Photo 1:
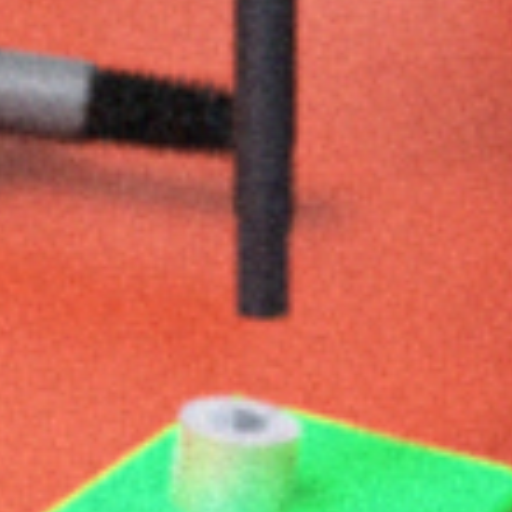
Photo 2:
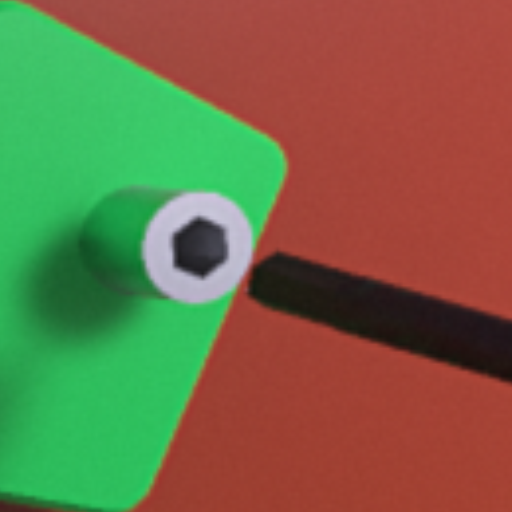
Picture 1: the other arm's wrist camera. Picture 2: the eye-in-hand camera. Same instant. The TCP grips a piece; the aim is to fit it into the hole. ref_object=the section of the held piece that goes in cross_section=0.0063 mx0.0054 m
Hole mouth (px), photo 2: [200, 247]
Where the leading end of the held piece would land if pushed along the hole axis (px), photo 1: [250, 414]
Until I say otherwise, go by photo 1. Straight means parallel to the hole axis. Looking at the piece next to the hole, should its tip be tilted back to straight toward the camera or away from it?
Its tip should be tilted back away from the camera.
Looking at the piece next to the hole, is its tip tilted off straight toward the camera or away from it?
Its tip is tilted off toward the camera.
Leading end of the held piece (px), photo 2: [267, 278]
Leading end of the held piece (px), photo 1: [262, 316]
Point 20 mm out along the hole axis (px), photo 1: [265, 226]
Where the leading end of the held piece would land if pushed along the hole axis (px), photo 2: [191, 268]
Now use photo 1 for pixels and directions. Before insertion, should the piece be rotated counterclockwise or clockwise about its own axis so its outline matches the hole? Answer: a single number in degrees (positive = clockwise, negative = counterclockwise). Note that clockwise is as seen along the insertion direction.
-7.1
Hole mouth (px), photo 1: [240, 421]
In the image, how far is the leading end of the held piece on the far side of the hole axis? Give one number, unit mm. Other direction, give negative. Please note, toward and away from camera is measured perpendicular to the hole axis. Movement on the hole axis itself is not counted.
2.3
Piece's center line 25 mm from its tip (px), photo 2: [482, 342]
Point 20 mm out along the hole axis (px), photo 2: [353, 265]
